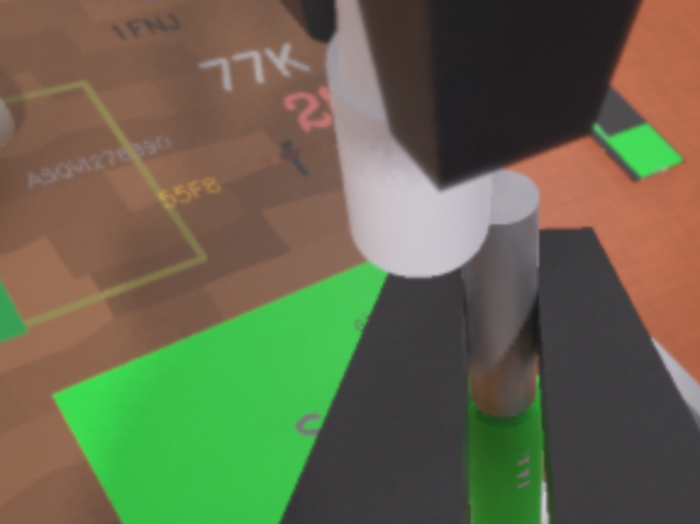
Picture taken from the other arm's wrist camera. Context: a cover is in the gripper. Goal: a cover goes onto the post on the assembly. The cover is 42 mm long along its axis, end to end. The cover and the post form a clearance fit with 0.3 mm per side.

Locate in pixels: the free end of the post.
(498, 196)

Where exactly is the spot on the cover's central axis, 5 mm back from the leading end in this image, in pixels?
(418, 185)

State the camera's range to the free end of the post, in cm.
9.7 cm

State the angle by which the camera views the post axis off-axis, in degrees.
47.6°

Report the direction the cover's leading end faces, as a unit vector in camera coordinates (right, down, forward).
[0.01, 0.60, 0.80]

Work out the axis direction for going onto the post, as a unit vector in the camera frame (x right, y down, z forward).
[0.06, 0.75, 0.66]

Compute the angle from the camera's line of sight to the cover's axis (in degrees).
34.4°

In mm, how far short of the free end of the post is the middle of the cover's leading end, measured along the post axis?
7.2 mm

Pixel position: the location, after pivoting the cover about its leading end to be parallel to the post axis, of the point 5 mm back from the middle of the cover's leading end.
(415, 176)

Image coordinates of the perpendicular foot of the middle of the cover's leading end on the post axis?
(497, 141)

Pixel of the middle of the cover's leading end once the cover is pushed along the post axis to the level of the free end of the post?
(425, 274)

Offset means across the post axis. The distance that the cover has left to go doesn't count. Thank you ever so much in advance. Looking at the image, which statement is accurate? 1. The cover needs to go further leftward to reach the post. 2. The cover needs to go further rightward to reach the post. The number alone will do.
2

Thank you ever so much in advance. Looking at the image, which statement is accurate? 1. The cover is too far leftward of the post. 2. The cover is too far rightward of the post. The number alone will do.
1

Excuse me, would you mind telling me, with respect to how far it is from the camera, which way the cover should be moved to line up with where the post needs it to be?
Farther from the camera

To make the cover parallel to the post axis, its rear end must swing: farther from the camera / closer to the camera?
Farther

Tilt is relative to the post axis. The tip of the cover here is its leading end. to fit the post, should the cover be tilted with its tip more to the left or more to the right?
right

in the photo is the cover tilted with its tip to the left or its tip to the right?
left
